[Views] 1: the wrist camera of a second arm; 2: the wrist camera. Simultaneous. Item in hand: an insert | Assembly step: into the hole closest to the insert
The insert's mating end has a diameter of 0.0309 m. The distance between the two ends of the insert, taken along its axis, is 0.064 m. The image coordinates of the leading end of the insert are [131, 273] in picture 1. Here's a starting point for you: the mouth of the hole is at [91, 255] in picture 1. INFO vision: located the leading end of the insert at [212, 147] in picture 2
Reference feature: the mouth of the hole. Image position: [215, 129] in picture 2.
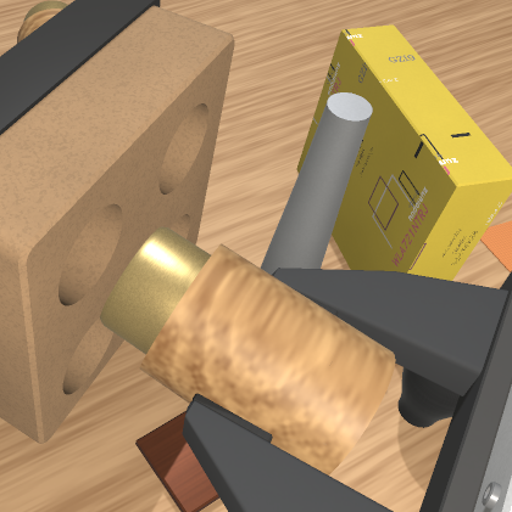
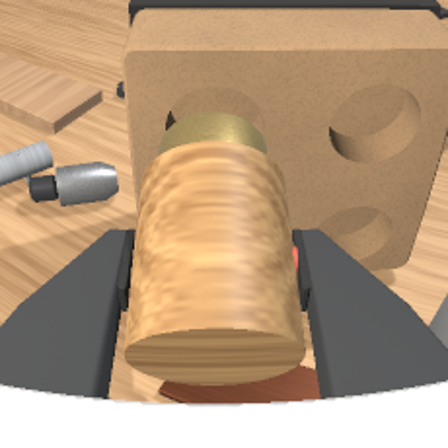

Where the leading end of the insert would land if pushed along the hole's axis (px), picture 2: [212, 122]
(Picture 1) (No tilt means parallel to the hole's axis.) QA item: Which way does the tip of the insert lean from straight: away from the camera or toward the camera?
The tip leans 9° toward the camera.
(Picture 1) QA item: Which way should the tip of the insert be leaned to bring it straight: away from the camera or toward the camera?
The tip should be leaned 9° away from the camera.
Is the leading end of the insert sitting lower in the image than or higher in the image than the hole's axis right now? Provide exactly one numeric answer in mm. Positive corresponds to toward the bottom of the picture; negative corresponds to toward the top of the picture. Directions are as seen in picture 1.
-0.8
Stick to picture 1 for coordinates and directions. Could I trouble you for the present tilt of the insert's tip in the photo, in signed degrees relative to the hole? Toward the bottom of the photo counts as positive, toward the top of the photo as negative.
-5°
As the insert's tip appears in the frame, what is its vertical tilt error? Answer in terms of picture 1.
Tip tilted up
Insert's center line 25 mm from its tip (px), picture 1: [212, 326]
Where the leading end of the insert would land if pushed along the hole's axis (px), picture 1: [90, 251]
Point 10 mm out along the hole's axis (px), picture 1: [122, 271]
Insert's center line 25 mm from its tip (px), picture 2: [213, 217]
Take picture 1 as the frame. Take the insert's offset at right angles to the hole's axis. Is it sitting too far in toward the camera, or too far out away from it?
Too far in toward the camera
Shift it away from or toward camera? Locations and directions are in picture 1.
Away
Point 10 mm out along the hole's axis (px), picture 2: [215, 148]
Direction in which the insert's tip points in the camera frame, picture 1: [-0.82, -0.54, 0.20]
